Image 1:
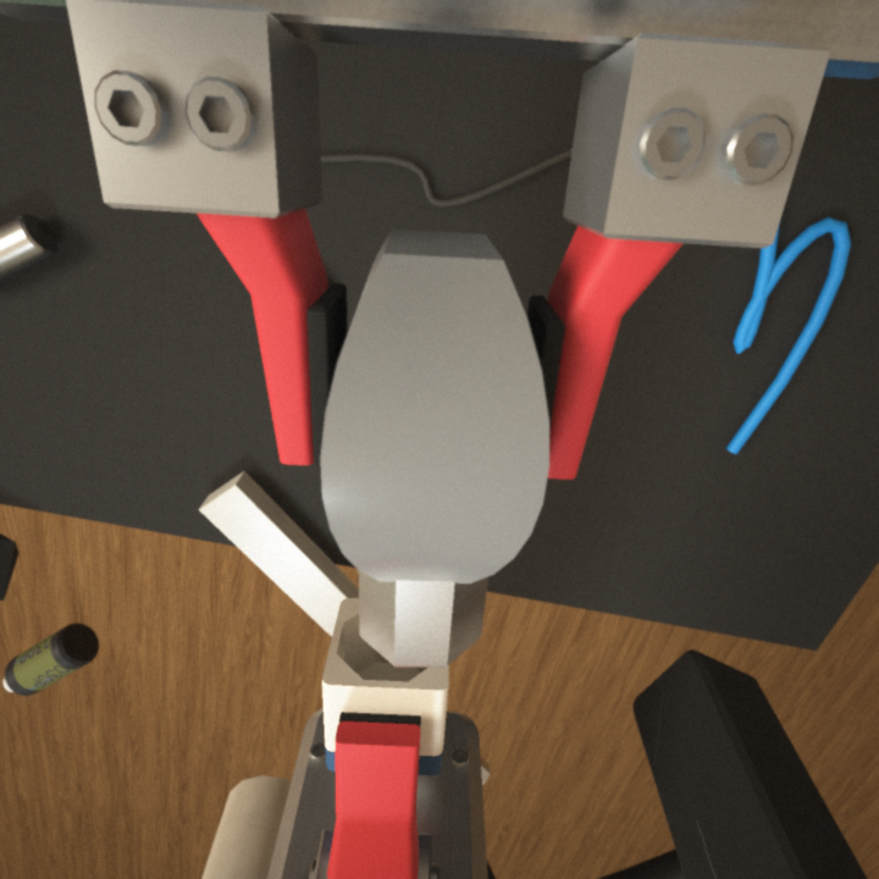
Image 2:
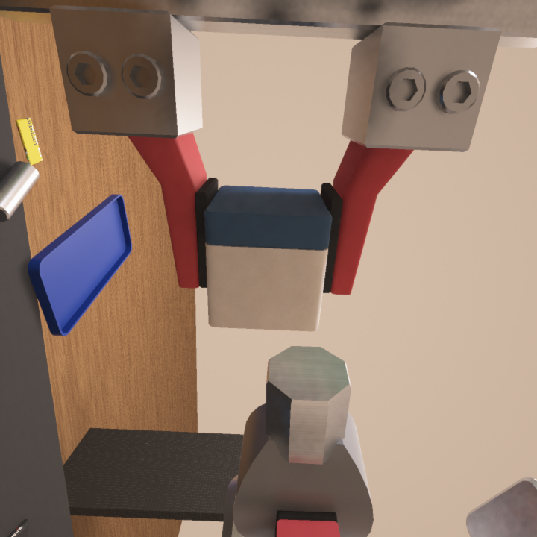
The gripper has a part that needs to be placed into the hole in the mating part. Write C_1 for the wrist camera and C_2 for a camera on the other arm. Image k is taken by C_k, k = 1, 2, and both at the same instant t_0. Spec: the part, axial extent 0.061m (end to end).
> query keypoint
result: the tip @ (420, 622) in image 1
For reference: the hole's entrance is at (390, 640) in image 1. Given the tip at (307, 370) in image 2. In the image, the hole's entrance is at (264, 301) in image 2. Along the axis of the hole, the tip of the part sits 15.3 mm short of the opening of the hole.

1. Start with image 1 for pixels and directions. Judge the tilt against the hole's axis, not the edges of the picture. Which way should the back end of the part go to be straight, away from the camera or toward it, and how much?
Away from the camera, 2 degrees.

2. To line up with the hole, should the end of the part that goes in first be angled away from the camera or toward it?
toward

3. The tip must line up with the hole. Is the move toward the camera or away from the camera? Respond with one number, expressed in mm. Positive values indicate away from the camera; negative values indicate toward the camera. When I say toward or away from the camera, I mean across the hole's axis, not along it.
11.2

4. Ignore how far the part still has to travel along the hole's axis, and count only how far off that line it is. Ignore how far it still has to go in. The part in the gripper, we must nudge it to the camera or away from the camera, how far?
Away from the camera, 11.2 mm.

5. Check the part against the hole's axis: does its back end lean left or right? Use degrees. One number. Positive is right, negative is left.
0
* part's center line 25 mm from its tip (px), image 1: (427, 496)
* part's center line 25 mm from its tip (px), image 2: (303, 443)
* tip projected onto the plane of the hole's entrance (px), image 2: (314, 316)
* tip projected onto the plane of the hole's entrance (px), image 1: (416, 687)
